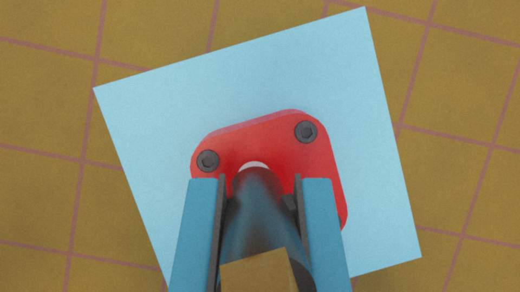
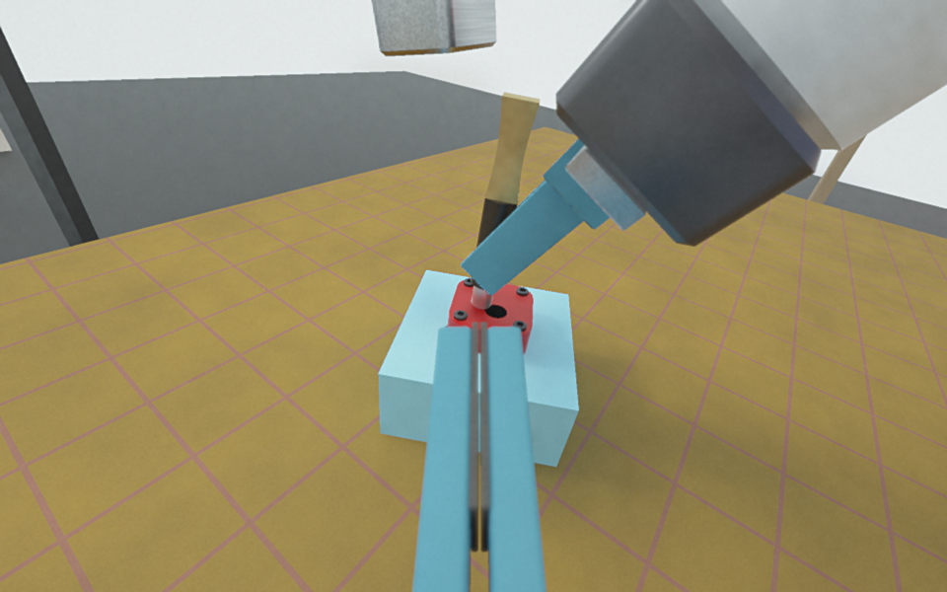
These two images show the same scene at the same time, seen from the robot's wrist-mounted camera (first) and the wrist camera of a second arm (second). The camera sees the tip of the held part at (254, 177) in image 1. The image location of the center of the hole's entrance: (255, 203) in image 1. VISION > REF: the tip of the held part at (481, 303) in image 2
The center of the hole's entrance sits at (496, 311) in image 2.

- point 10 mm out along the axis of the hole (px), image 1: (256, 217)
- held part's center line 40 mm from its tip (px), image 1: (262, 259)
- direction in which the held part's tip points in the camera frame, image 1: [-0.04, -0.21, 0.98]
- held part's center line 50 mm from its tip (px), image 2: (502, 195)
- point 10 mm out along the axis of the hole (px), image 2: (499, 292)
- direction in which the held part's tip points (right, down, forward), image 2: [-0.15, 0.81, 0.57]
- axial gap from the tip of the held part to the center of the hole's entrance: 1.6 mm
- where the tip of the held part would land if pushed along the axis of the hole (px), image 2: (480, 306)
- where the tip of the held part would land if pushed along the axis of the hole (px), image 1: (254, 176)
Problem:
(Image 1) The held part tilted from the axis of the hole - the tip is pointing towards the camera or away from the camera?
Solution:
towards
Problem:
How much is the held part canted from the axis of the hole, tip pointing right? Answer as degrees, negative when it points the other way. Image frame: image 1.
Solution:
0
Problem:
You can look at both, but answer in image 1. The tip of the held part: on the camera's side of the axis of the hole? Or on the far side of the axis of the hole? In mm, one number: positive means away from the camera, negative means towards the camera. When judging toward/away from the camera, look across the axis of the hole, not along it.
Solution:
-7.3
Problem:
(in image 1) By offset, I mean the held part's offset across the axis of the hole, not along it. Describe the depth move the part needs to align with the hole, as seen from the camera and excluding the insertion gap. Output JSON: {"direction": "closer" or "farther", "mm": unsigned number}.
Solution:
{"direction": "farther", "mm": 7.3}
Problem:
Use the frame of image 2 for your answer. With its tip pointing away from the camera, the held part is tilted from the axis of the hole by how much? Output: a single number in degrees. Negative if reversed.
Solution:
0
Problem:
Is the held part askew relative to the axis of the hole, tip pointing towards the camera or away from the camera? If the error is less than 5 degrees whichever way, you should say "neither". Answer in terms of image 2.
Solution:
neither
